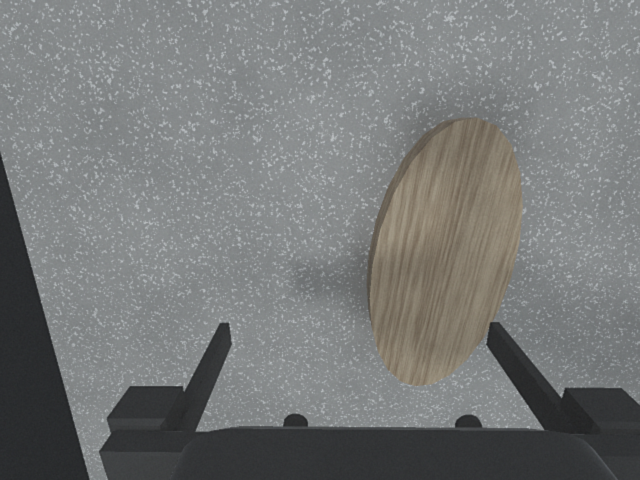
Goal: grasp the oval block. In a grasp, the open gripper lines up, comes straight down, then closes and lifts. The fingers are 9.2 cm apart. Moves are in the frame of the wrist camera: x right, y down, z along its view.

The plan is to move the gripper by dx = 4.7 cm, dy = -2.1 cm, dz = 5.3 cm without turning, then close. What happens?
It's held firmly, and lifts cleanly.
